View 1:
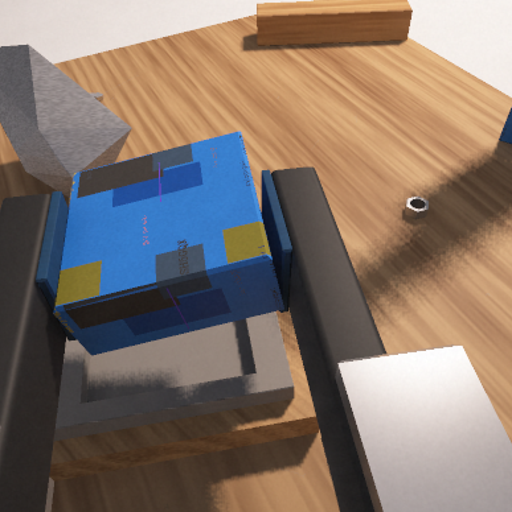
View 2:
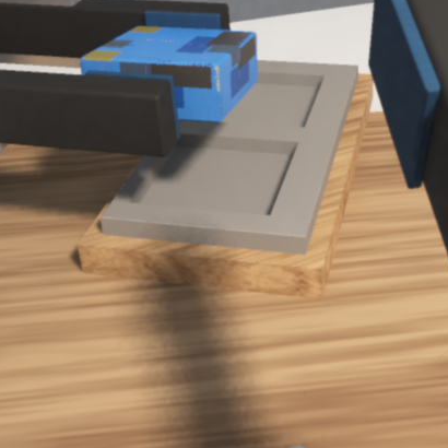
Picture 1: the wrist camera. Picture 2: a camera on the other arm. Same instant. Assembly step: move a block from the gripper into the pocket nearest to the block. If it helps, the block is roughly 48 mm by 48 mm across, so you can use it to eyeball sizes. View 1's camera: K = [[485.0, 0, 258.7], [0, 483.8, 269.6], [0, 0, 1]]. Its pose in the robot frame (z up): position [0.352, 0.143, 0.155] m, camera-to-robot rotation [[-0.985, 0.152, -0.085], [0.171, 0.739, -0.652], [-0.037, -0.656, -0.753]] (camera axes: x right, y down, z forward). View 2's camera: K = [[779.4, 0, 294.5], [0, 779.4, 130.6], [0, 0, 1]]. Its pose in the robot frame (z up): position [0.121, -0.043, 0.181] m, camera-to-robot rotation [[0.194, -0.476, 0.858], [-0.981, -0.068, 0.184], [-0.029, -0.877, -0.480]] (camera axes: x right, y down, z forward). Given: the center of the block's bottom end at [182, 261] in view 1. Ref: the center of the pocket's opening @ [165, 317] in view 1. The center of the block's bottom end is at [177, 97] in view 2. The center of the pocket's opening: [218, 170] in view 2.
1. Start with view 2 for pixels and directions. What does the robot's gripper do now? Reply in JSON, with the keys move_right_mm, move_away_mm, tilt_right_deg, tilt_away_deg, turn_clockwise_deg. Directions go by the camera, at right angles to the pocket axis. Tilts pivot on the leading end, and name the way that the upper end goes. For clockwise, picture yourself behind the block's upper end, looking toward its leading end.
{"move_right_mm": 12.8, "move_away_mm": 6.8, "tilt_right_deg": -3, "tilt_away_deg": -8, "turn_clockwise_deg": -1}
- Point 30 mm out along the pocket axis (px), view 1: [147, 258]
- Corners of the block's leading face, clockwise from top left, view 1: [105, 224], [252, 187], [280, 309], [96, 353]
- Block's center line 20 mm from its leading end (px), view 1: [157, 209]
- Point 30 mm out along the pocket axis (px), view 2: [212, 102]
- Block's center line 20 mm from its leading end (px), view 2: [173, 43]
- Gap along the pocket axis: 37 mm
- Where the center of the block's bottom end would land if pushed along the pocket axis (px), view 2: [186, 183]
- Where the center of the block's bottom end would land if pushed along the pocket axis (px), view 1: [199, 335]

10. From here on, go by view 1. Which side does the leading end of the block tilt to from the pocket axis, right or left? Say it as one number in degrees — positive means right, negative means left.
8

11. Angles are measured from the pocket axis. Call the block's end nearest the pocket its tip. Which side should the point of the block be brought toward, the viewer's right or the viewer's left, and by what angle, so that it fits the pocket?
The viewer's left, 8°
